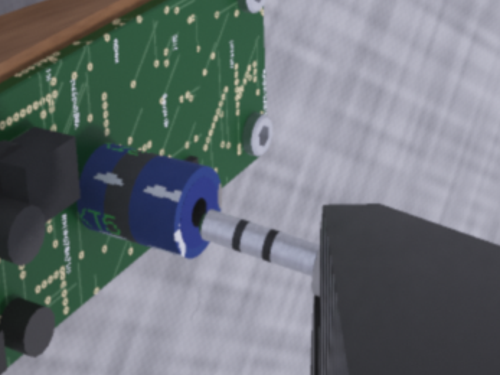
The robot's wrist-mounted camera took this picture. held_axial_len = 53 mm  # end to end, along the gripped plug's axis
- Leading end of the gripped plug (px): (203, 223)
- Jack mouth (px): (198, 212)
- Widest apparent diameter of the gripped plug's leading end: 22 px
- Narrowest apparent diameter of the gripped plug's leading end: 7 px
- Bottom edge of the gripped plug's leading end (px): (200, 233)
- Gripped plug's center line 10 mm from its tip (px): (288, 251)
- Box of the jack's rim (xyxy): [191, 197, 206, 227]
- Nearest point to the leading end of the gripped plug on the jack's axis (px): (265, 230)
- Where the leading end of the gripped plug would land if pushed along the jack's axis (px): (133, 203)
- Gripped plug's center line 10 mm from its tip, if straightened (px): (285, 245)
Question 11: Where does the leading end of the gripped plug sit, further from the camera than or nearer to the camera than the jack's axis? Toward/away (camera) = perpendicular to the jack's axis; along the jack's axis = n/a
Nearer
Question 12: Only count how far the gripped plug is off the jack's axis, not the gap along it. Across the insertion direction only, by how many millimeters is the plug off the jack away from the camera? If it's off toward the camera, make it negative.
-16.3 mm
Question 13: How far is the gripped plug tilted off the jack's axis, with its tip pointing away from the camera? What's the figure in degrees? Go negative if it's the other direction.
-7.3
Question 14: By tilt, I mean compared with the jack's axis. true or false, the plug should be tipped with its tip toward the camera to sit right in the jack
false
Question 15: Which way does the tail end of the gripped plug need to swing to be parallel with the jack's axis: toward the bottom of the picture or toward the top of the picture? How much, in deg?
2.9 deg up
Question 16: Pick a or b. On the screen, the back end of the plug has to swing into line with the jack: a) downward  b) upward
b
